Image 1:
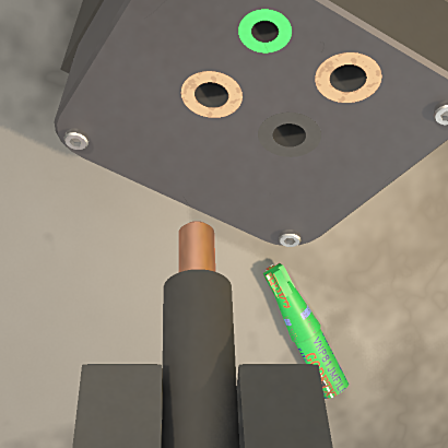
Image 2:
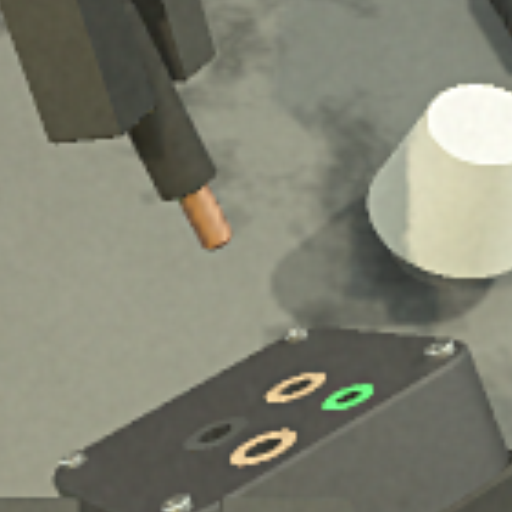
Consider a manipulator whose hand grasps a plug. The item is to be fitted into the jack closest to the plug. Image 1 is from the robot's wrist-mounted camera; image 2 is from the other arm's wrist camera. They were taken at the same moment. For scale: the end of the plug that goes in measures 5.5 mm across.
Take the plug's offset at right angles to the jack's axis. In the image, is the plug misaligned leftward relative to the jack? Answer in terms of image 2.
Yes
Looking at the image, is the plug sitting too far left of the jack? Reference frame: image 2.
Yes
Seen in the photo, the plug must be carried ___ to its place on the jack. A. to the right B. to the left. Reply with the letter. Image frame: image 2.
A
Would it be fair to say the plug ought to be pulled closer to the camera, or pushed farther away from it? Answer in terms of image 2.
pulled
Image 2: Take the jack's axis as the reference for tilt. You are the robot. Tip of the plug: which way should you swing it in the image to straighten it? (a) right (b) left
b
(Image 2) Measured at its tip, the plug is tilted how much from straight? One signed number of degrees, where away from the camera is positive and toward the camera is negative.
+6.7°
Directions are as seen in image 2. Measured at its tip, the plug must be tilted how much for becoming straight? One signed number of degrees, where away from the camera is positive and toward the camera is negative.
-6.7°
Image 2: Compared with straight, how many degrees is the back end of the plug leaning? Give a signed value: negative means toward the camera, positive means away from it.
-6.7°
